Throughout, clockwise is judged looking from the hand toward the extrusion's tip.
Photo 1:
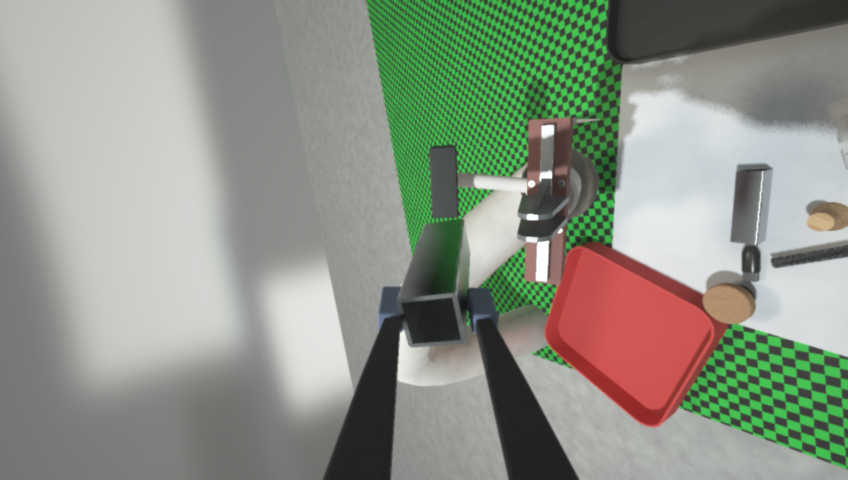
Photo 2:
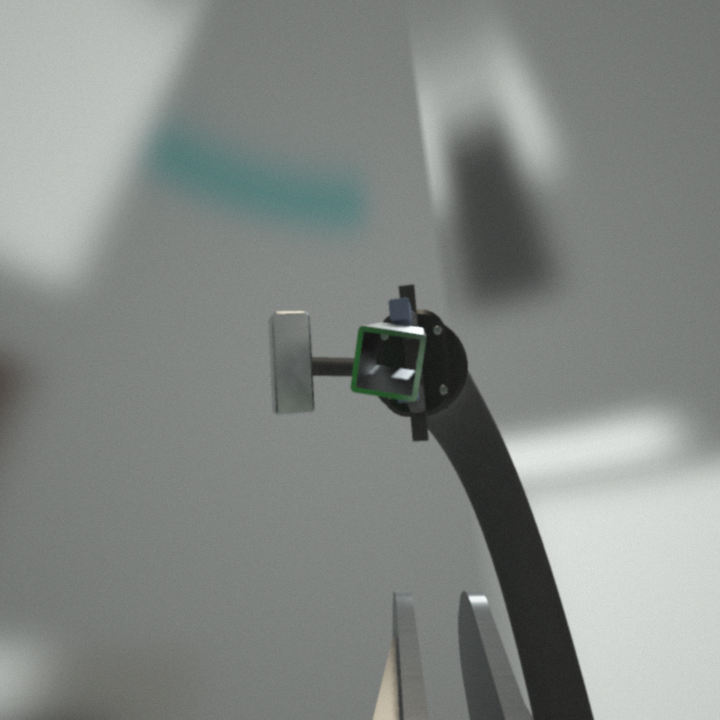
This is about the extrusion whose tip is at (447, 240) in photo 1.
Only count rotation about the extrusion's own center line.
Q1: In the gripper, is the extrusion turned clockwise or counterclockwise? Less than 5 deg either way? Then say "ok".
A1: Counterclockwise

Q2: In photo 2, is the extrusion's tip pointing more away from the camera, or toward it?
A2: Toward
